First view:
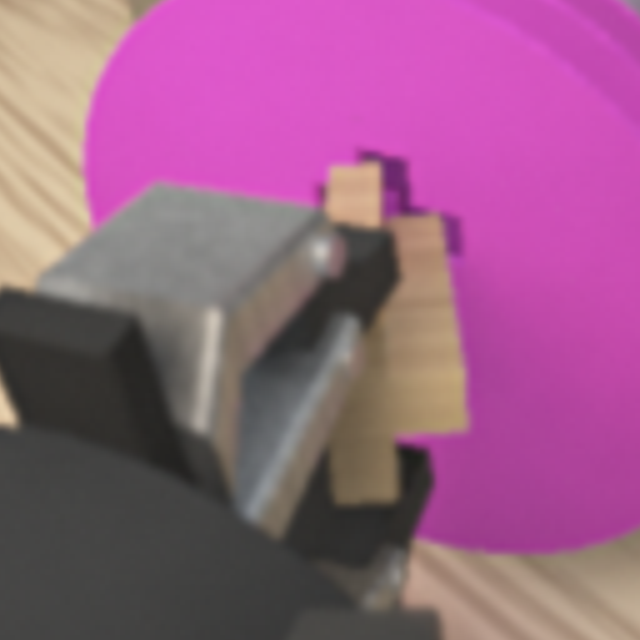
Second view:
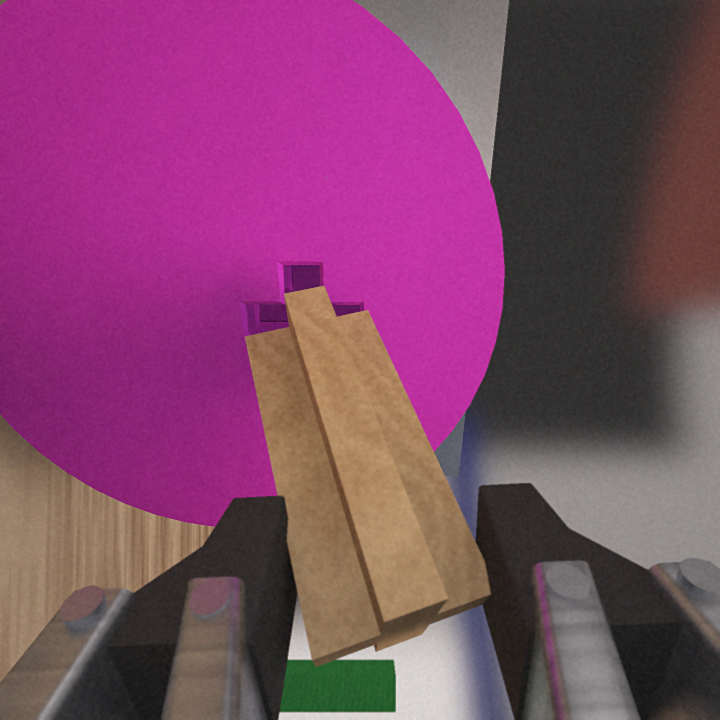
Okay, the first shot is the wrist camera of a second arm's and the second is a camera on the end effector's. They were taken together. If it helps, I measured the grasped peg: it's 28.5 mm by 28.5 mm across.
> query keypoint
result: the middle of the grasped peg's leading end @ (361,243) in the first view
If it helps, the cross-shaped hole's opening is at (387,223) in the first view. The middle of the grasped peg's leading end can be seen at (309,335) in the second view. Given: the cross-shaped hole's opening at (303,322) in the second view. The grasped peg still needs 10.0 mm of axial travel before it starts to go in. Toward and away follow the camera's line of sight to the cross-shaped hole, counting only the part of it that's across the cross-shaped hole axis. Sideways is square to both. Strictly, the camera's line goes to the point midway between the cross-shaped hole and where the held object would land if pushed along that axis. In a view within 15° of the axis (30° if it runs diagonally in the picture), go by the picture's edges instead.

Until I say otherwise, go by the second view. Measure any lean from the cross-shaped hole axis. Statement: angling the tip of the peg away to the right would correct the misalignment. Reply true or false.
true

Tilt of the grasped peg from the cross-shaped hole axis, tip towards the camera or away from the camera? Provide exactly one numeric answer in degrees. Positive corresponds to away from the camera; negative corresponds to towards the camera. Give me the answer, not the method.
-21

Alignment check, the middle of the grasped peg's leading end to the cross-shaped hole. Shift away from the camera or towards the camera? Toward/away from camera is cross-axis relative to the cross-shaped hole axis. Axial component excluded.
away

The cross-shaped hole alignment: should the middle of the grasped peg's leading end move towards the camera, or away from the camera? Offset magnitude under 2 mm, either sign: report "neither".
neither

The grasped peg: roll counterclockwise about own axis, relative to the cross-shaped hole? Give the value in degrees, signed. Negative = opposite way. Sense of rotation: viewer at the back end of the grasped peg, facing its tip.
4

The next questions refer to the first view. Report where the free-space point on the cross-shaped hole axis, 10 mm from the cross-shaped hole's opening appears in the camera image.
(362,255)

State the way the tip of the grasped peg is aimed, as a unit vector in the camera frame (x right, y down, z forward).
[-0.11, -0.35, 0.93]

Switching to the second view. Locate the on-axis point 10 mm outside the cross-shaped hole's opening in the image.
(298,336)

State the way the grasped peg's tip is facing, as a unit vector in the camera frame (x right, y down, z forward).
[-0.30, -0.74, 0.60]

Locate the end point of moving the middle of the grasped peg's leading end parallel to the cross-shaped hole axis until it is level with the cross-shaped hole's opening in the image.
(313,322)

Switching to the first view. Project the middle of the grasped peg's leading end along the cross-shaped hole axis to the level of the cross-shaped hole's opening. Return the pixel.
(386,211)

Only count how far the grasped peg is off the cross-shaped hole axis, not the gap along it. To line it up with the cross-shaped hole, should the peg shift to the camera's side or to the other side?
the other side

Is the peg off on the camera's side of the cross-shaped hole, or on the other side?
the camera's side
